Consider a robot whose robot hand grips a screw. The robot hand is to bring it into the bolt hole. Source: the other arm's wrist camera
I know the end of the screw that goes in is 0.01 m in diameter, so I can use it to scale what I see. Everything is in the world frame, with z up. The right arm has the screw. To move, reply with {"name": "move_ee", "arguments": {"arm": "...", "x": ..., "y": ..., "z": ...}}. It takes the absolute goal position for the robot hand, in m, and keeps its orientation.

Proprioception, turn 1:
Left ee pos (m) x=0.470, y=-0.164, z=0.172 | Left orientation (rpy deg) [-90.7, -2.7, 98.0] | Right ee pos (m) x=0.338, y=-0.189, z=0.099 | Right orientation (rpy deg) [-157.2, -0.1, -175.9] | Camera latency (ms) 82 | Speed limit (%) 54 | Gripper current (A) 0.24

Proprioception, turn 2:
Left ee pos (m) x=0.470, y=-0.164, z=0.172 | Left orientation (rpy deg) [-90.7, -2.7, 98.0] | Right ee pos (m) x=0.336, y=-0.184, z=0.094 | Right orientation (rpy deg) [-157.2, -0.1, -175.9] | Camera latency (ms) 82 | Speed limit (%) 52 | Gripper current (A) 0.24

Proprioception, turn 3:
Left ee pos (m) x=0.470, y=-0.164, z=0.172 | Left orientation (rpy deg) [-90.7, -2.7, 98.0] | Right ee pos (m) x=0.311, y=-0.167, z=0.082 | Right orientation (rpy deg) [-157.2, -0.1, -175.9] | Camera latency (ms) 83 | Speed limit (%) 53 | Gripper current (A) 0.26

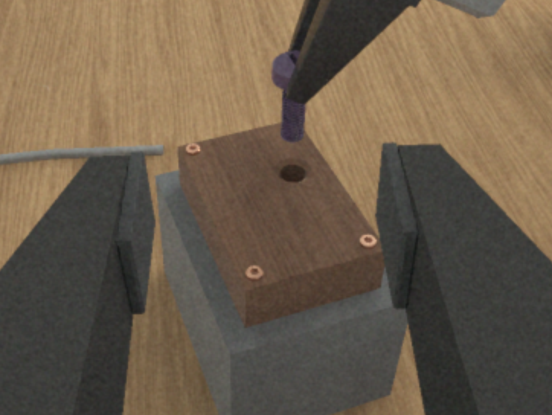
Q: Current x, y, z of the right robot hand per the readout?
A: x=0.311, y=-0.167, z=0.082
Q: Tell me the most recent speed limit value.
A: 53%
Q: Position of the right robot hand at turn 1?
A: x=0.338, y=-0.189, z=0.099
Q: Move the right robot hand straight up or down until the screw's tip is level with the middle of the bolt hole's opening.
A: {"name": "move_ee", "arguments": {"arm": "right", "x": 0.311, "y": -0.167, "z": 0.072}}
